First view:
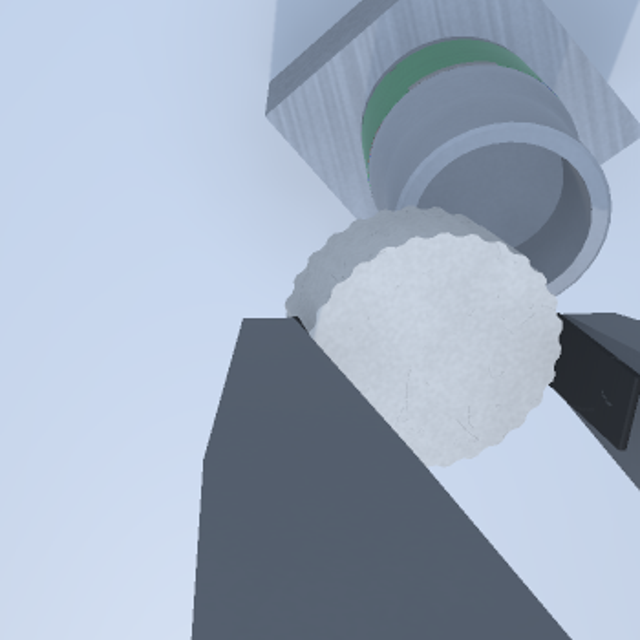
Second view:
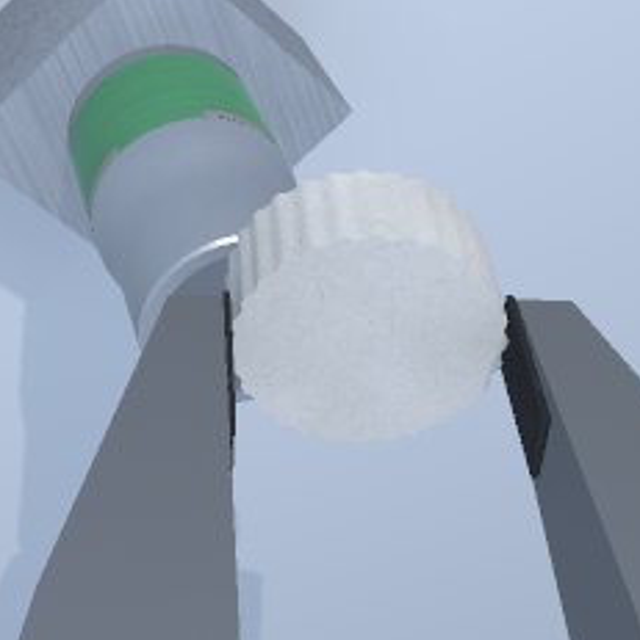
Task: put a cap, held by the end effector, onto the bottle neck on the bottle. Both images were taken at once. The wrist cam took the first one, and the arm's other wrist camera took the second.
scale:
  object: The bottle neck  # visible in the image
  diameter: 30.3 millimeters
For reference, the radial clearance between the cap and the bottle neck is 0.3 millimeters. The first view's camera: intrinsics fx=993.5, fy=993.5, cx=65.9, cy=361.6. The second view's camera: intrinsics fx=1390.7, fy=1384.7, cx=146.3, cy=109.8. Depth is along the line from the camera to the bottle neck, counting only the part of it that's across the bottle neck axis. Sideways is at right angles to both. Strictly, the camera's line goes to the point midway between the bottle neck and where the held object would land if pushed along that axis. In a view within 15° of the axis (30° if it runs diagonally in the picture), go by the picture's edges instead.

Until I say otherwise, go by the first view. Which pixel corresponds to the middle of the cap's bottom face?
x=399, y=321
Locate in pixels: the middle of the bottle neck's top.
x=500, y=224
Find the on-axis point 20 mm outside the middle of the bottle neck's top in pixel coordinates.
x=526, y=276
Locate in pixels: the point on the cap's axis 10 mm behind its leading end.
x=422, y=347
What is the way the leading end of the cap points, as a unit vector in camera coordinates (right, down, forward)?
[-0.01, -0.40, 0.92]
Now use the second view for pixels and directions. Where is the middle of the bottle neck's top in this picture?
x=242, y=323
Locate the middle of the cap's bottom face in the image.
x=356, y=275
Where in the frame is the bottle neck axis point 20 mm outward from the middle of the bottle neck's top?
x=279, y=414
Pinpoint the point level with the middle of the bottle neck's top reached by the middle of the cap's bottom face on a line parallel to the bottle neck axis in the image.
x=336, y=239
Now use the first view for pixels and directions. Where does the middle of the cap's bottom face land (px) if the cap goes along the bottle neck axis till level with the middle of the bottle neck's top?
x=395, y=297
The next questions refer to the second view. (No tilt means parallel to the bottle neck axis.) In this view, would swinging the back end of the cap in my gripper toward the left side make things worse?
Yes
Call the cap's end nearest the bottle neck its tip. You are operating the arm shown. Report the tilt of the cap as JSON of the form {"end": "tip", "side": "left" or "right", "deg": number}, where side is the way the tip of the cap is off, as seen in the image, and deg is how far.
{"end": "tip", "side": "right", "deg": 13.0}
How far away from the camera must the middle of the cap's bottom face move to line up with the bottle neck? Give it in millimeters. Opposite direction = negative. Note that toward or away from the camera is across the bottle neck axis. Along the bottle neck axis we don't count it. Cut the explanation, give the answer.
6.5
